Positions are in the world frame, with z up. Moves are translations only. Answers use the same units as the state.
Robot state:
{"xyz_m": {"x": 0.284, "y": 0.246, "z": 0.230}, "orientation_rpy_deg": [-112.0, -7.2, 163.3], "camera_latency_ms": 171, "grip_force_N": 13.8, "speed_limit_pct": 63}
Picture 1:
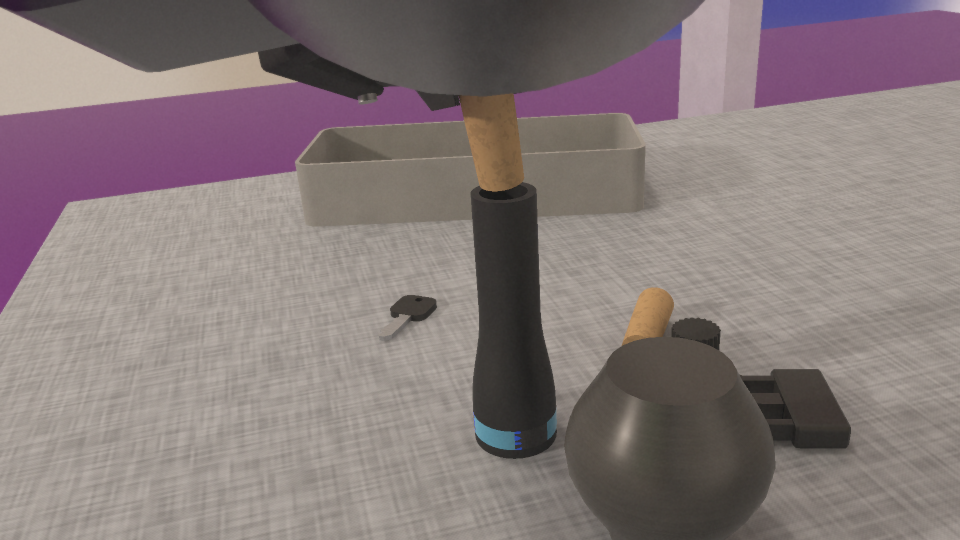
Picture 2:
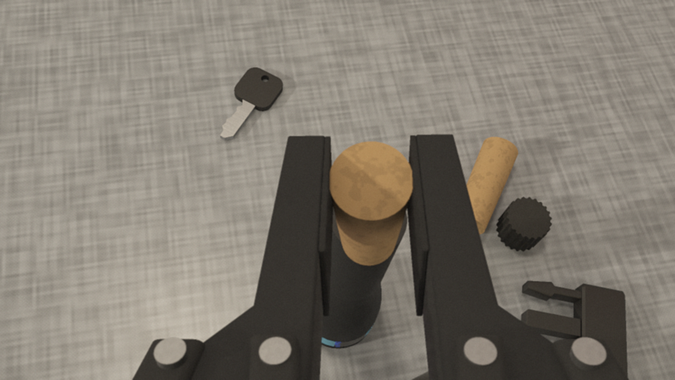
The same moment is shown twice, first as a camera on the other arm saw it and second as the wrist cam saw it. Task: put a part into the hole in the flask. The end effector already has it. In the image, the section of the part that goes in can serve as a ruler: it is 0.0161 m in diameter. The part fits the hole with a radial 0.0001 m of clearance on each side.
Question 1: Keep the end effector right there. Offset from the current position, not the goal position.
{"x": 0.000, "y": 0.000, "z": 0.000}

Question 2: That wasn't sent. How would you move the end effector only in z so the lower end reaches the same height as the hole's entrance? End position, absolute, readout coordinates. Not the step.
{"x": 0.284, "y": 0.246, "z": 0.223}
